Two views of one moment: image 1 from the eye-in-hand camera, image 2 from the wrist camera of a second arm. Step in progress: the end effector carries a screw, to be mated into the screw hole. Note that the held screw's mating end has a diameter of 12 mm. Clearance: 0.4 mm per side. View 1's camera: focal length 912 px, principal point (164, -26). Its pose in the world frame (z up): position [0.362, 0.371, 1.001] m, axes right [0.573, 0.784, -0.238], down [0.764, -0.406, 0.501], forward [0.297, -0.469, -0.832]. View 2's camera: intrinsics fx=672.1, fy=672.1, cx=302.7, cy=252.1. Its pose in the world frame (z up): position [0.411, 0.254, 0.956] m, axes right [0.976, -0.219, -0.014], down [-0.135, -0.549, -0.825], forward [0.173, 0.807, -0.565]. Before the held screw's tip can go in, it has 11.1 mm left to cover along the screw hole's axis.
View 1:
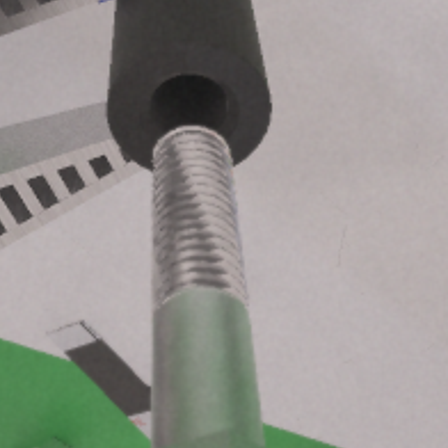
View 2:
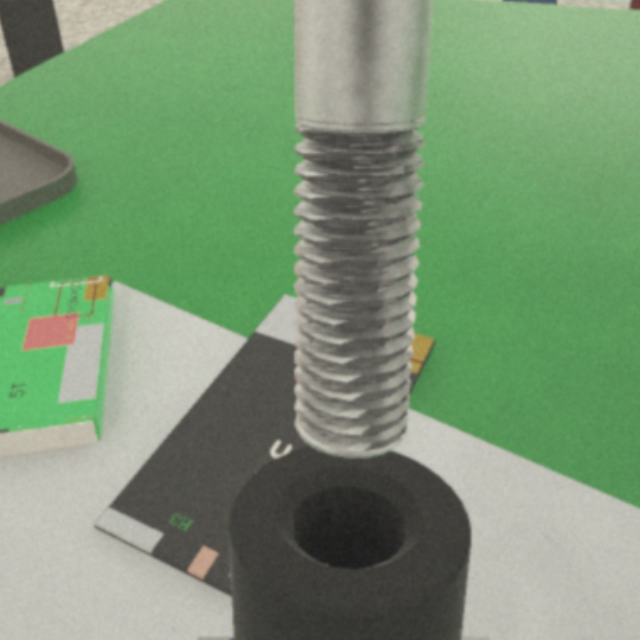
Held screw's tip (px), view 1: (191, 156)
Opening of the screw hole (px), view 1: (189, 113)
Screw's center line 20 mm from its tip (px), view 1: (196, 251)
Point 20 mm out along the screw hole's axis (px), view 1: (193, 195)
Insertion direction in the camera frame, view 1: [-0.01, -0.44, 0.90]
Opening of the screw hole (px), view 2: (348, 512)
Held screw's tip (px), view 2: (351, 426)
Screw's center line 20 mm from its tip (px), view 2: (356, 246)
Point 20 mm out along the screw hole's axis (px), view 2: (353, 350)
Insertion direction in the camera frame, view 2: [0.00, 0.94, 0.33]
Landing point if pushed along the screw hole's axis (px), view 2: (348, 512)
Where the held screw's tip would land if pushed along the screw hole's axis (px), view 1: (189, 113)
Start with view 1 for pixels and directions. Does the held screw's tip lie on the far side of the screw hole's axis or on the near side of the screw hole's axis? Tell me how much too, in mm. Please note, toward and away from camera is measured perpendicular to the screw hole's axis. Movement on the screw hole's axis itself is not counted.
0.0 mm
